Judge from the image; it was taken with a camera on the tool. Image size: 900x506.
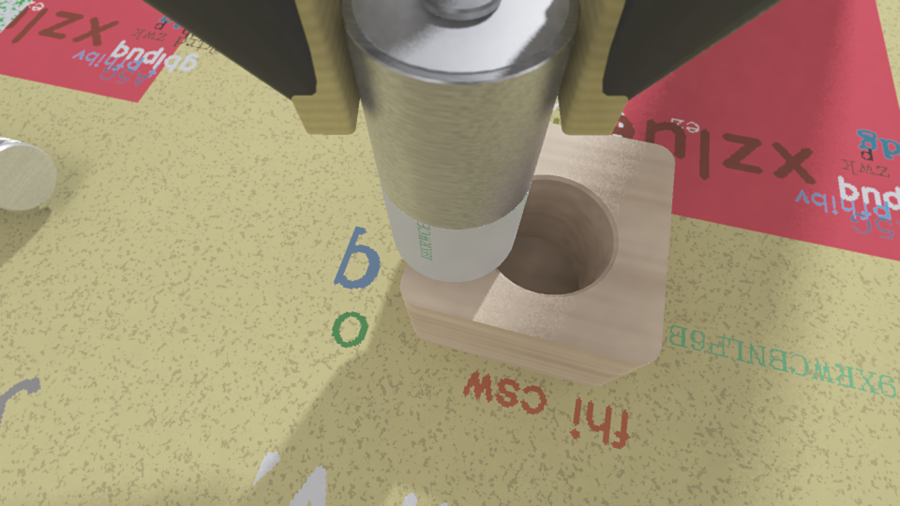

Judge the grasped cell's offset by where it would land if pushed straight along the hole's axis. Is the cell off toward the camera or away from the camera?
toward the camera

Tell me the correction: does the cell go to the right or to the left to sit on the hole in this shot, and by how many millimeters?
To the right, 20 millimeters

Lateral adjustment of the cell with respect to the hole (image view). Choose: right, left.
Right

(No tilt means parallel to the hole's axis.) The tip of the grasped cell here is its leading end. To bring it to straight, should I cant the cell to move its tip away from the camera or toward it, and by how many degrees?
Tip away from the camera, 2°

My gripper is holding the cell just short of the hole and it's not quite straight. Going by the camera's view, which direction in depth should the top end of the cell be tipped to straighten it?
Toward the camera
